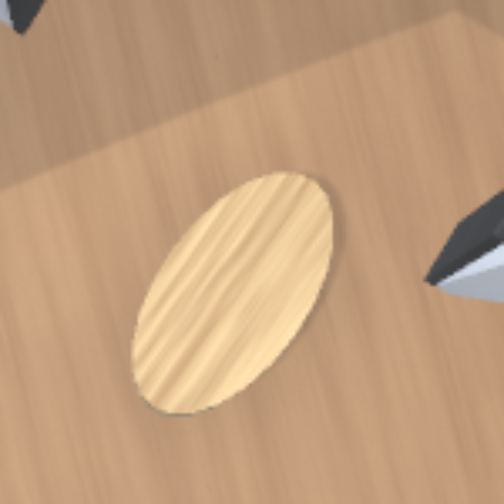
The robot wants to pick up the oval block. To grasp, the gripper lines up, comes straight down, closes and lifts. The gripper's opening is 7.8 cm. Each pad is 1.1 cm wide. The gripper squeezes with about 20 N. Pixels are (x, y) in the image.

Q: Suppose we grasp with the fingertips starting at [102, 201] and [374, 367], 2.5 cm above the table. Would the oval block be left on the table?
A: Yes
